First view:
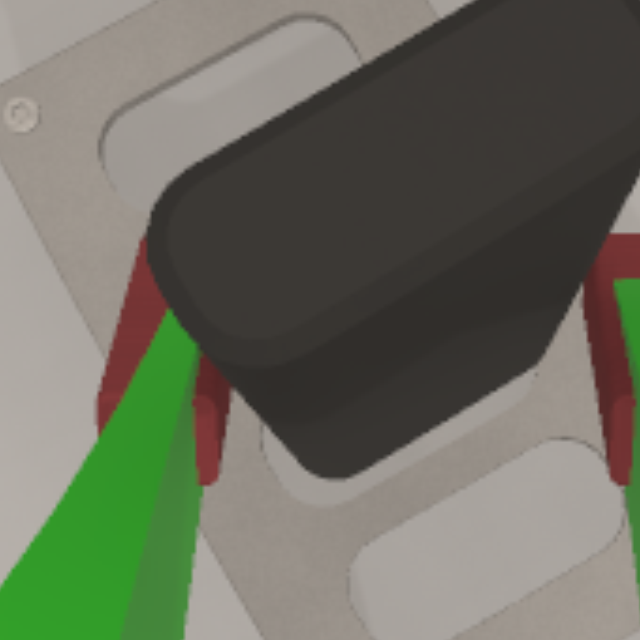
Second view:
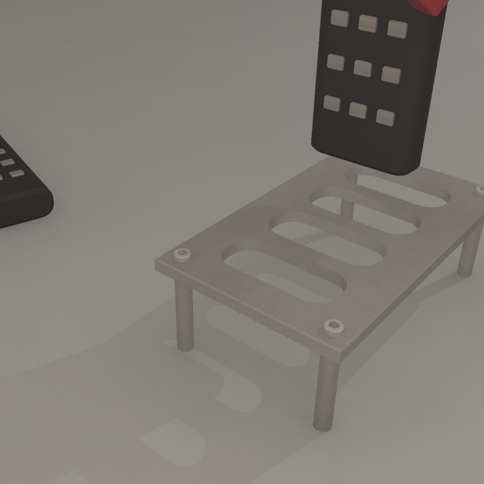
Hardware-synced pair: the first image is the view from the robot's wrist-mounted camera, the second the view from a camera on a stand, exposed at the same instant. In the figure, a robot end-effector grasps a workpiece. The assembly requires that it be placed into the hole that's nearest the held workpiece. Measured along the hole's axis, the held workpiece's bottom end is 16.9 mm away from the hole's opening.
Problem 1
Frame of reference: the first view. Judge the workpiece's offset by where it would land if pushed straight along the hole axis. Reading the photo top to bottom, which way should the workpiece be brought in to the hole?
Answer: Toward the bottom
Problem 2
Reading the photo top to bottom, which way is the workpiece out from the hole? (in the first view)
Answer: Toward the top
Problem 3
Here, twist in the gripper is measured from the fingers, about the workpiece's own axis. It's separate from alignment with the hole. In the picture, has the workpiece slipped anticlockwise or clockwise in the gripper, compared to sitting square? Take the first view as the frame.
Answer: anticlockwise
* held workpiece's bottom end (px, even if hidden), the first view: (414, 376)
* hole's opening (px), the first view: (399, 399)
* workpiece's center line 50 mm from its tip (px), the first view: (415, 317)
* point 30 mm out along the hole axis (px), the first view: (397, 373)
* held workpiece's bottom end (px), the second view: (363, 157)
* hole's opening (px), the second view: (363, 209)
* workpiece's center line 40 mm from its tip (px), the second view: (379, 22)
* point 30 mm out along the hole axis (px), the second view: (375, 118)
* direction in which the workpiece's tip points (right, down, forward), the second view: [-0.02, 0.85, 0.53]
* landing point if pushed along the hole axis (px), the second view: (357, 206)
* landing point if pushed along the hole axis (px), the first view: (414, 390)
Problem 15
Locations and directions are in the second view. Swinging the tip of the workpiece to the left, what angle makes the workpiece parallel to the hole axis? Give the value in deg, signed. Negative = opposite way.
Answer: 0
